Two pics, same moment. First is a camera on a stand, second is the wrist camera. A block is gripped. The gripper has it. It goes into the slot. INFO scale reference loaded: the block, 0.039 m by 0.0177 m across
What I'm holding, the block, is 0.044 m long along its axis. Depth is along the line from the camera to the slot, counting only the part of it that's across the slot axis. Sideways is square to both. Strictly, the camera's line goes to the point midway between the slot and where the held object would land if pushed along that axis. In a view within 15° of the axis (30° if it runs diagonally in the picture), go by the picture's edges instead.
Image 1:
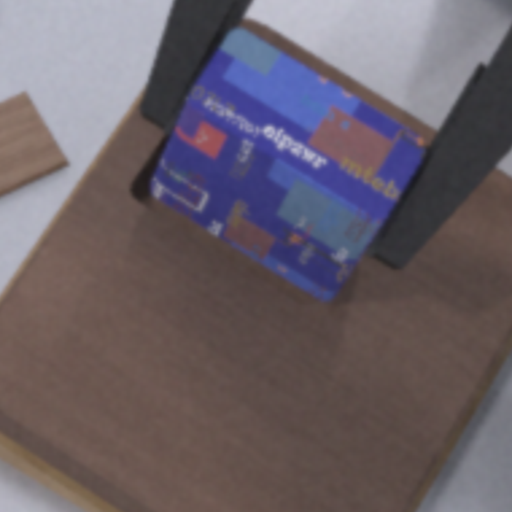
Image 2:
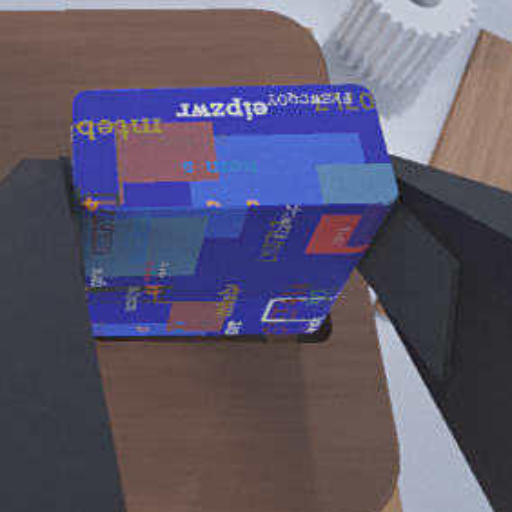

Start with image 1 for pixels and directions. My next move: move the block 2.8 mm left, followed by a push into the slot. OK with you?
Not yet. Swing the block's rear end 3.3 degrees away from the camera, pivoting on its leading end. Then make that move, and slide it straight in.
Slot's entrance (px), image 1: (242,213)
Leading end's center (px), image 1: (260,210)
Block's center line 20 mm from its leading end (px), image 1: (281,172)
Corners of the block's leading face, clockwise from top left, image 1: (194,116), (376,228), (329,306), (145,191)
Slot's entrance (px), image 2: (204,286)
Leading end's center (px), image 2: (191,282)
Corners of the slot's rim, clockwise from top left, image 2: (82,233), (316,233), (335,343), (86,341)
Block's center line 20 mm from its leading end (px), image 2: (206,228)
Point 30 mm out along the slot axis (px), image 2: (234,214)
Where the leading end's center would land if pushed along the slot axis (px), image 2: (188,290)
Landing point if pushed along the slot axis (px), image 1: (256,218)
